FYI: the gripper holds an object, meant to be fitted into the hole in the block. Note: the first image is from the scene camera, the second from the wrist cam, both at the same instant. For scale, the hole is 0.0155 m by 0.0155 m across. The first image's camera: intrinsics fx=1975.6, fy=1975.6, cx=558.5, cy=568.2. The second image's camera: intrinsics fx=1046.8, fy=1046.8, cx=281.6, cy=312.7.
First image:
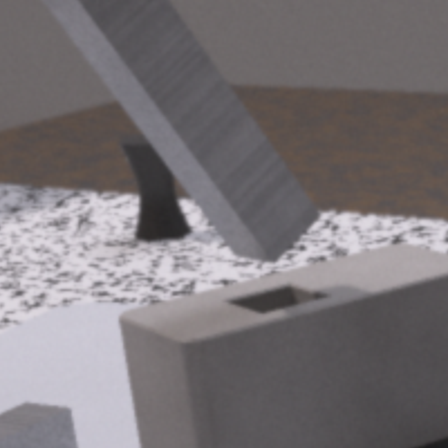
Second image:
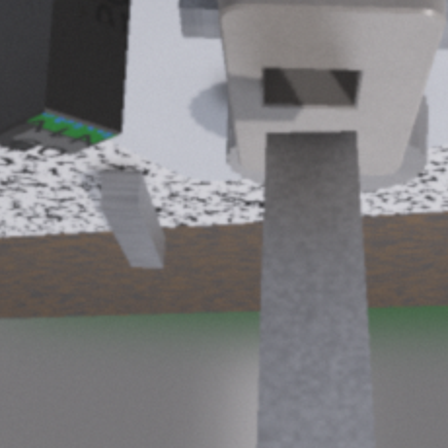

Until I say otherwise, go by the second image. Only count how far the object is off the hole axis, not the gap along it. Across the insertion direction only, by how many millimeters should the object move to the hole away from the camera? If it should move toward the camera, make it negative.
-2.8 mm
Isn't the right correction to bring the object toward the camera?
Yes
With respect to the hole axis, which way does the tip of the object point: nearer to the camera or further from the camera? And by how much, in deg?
30 degrees further
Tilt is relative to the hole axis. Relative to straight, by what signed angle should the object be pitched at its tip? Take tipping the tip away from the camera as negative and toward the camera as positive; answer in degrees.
+30°
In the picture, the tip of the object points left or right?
left
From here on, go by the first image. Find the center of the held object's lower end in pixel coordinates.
[279, 237]
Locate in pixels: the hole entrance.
[276, 298]
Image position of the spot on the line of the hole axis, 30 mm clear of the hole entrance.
[256, 149]
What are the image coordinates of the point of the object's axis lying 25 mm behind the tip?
[207, 139]
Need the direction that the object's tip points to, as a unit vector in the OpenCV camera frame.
[0.47, 0.66, 0.59]
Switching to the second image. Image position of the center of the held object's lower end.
[311, 164]
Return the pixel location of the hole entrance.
[309, 89]
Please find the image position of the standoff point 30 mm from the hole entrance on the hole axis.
[304, 269]
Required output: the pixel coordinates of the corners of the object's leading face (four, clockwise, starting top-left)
[265, 130], [356, 129], [354, 195], [269, 197]
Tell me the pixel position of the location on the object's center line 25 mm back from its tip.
[313, 277]
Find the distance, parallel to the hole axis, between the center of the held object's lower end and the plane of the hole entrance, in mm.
11.8 mm
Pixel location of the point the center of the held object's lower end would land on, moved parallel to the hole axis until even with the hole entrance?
[313, 96]
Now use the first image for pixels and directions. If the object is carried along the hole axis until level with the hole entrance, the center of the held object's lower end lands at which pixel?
[286, 294]
